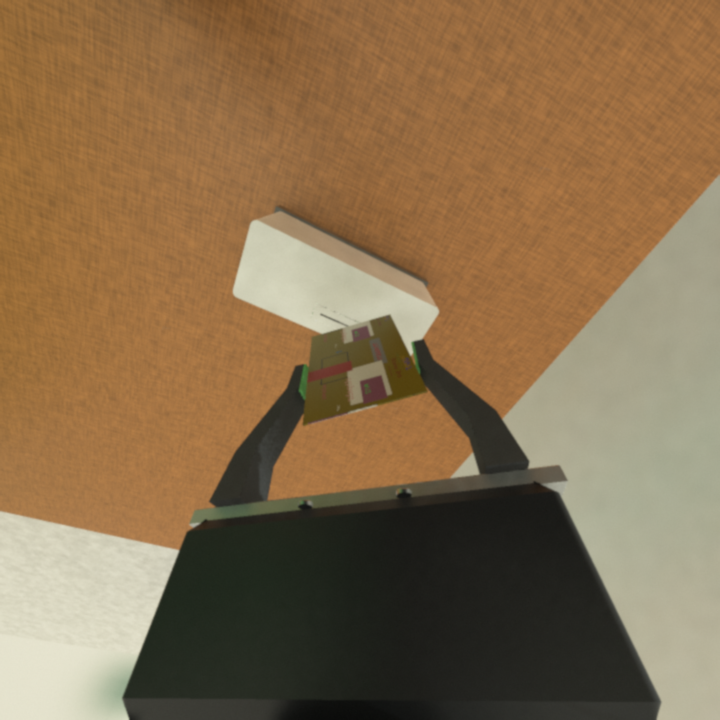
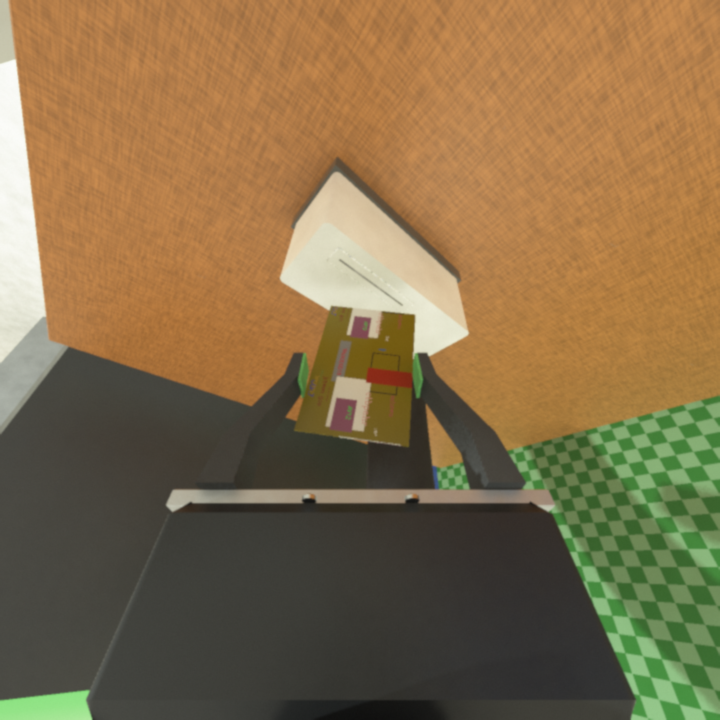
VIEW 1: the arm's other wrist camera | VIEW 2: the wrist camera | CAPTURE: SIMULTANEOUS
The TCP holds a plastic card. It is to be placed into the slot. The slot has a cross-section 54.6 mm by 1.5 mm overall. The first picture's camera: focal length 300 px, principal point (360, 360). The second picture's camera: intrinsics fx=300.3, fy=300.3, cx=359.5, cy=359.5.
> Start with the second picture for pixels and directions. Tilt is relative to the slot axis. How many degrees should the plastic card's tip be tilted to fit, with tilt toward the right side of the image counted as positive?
-6°

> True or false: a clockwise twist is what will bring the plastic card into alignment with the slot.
True

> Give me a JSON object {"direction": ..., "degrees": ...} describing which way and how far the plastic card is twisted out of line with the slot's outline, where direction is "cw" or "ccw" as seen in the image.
{"direction": "ccw", "degrees": 41}

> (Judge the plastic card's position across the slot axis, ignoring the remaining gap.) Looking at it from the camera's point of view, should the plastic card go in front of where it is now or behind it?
front
